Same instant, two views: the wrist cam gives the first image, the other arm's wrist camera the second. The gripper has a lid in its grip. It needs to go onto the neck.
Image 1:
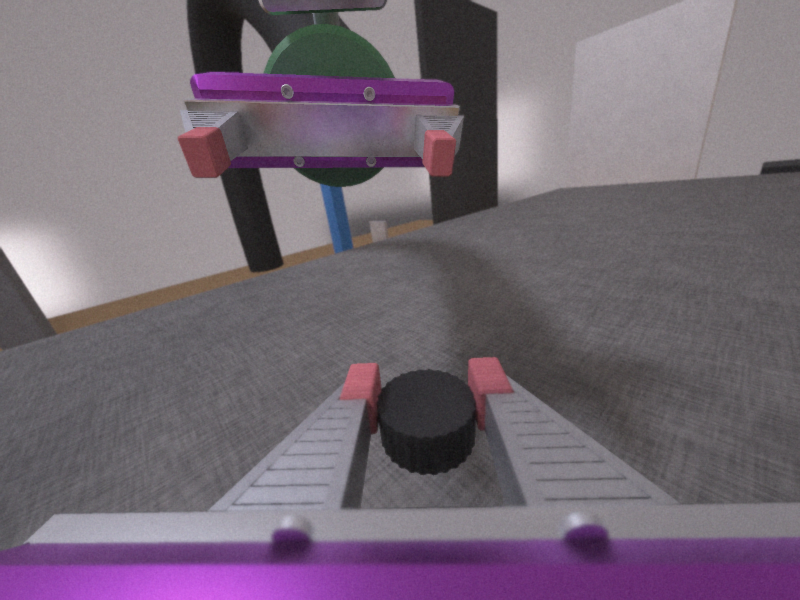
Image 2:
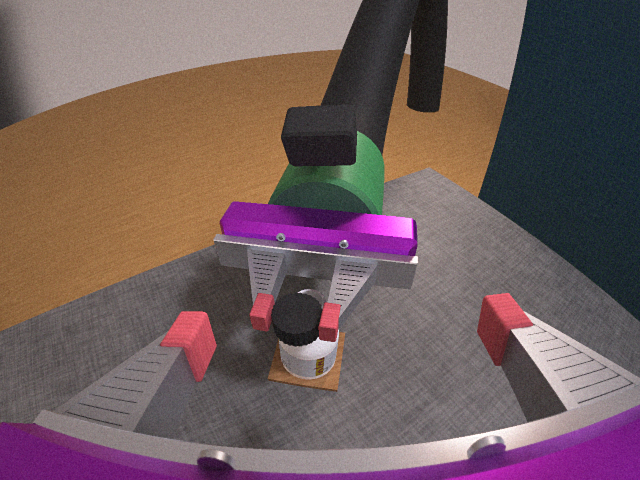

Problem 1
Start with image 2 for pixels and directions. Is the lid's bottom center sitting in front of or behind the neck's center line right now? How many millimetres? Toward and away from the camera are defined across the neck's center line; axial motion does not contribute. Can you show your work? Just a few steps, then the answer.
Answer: Image 2: bottom at (298, 325), neck at (309, 301)
Image 1: bottom at (427, 432), neck at (434, 565)
Let g be the gap along the axis, d the offset away from image 2's camera, and s the offset to the right in image 2
s ≈ -5.8 mm
In image 2 it looks -12.6 mm out along the axis: 0.63 g + 0.78 d + 0.02 s = -12.6
In image 1 it looks 26.3 mm out along the axis: 0.43 g - 0.9 d - 0.1 s = 26.3
Solving: g = 9.8 mm, d = -23.9 mm
So: in front, 23.9 mm
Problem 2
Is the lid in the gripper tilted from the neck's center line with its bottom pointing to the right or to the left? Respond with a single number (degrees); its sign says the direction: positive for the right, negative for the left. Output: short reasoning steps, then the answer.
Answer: Bottom at (298, 325)
10 mm back along its center line: (297, 314)
If it were straight, that would be at (298, 314)
The difference has a component of 1.0 px to the left
At about 2.07 px/mm, that's 1.0 / 2.07 = 0.5 mm
Its upper end leans asin(0.5 / 10) = 3° that way, so its bottom points to the right
So: +3
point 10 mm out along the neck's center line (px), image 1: (430, 535)
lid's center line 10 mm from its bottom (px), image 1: (425, 402)
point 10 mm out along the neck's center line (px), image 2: (309, 290)
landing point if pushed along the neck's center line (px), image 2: (298, 336)
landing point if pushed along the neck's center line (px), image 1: (430, 458)
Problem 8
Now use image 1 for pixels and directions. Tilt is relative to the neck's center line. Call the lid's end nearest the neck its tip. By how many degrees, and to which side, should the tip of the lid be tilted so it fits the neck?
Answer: 3° to the right
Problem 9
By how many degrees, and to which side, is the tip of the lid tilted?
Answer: 3° to the left
